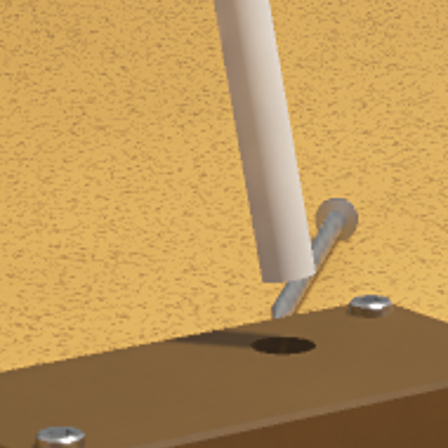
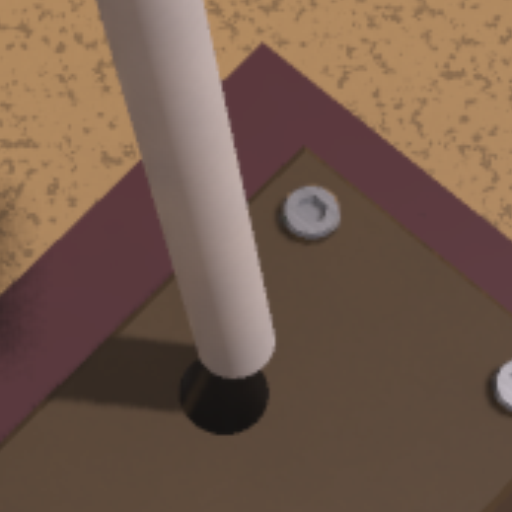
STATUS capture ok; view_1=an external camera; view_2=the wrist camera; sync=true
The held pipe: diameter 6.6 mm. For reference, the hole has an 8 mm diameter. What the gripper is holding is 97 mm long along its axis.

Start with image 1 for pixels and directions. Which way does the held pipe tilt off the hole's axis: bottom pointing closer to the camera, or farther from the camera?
closer

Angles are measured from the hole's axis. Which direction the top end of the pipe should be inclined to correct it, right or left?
It should be inclined to the right.

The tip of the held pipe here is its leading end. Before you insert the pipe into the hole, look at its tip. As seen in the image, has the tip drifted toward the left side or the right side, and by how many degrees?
The right side, 10 degrees

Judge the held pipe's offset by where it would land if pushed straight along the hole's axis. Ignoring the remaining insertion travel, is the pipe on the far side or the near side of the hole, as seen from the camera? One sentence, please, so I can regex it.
It is on the far side.

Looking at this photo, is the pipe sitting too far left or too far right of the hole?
It's sitting too far right.
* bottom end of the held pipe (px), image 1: (288, 276)
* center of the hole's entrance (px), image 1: (283, 345)
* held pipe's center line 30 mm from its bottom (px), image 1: (246, 33)
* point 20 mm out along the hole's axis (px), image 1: (283, 184)
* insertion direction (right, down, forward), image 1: [-0.01, 0.98, 0.20]
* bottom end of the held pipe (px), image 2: (235, 343)
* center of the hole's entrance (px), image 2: (223, 393)
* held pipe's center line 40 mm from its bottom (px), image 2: (170, 83)
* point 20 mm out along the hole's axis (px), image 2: (241, 298)
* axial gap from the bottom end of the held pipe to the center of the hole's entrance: 8 mm
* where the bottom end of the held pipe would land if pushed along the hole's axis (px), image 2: (229, 380)
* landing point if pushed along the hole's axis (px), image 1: (288, 343)
